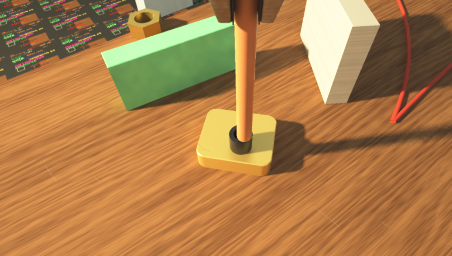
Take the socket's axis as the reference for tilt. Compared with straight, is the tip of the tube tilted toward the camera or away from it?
The tip is tilted 2.2° away from the camera.

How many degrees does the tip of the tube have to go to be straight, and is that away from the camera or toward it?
2.2°, toward the camera

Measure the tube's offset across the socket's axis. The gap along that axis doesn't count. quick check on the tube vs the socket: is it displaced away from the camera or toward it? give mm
toward the camera, 3.5 mm

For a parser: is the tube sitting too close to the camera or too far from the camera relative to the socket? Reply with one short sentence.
It is too close to the camera.

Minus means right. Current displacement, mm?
-2.8 mm
